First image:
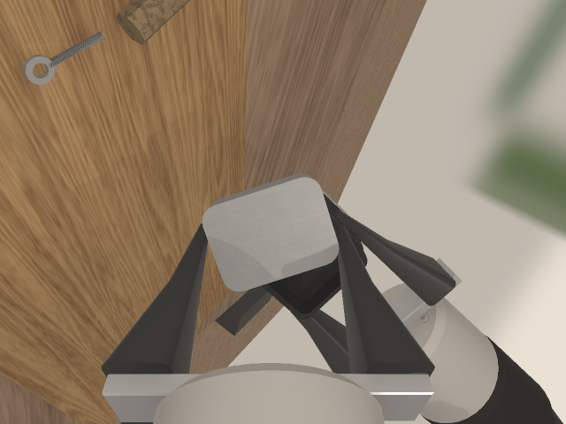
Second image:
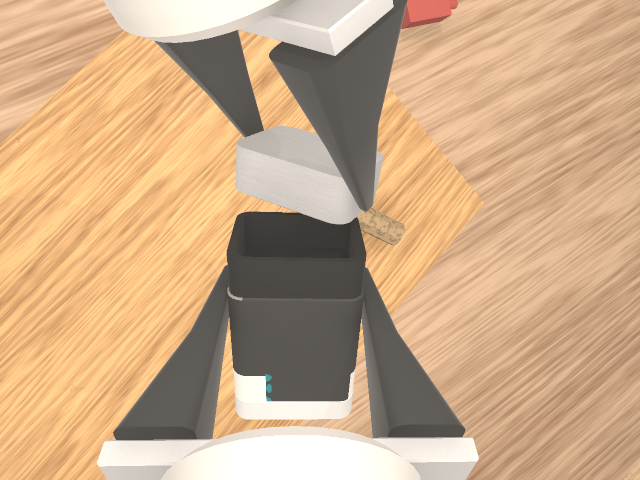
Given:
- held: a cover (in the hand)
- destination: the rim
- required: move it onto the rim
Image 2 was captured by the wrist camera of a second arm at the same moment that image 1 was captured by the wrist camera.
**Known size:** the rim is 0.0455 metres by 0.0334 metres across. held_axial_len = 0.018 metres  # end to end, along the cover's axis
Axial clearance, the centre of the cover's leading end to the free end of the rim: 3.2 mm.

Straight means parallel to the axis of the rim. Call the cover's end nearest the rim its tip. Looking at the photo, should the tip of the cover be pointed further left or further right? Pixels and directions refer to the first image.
It should be pointed further right.

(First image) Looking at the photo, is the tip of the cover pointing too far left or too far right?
It's pointing too far left.

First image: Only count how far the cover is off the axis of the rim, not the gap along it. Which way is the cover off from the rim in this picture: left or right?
left

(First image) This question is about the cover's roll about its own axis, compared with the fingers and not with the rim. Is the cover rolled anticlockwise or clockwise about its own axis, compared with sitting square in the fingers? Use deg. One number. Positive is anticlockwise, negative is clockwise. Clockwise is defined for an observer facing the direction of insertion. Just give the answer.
19

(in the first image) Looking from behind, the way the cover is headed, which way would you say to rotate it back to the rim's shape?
Counterclockwise.

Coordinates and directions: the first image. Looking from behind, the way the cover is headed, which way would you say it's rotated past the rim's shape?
Clockwise.

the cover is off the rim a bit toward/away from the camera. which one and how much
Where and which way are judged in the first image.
toward, 22.1 mm

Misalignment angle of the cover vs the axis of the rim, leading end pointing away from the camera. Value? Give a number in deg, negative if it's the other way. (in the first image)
4

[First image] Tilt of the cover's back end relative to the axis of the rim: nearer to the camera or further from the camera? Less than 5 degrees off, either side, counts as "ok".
ok

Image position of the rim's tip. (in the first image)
[312, 270]

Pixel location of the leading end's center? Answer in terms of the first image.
[271, 225]

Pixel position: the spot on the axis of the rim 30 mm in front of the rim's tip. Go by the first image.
[315, 300]

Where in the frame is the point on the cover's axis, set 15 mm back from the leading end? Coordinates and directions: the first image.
[271, 233]

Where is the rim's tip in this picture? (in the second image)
[297, 234]

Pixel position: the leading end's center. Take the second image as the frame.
[306, 191]

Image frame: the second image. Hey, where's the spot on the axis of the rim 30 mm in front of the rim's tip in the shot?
[299, 151]

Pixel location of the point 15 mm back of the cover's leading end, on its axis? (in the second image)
[311, 156]

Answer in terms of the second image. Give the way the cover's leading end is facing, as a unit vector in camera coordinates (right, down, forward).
[-0.13, 0.86, 0.49]

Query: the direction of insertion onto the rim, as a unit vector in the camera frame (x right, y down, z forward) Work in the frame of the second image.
[-0.05, 0.87, 0.50]

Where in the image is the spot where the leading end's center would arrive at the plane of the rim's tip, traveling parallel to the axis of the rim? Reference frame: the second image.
[306, 198]

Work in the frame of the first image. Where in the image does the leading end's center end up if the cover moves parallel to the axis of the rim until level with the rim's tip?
[272, 223]
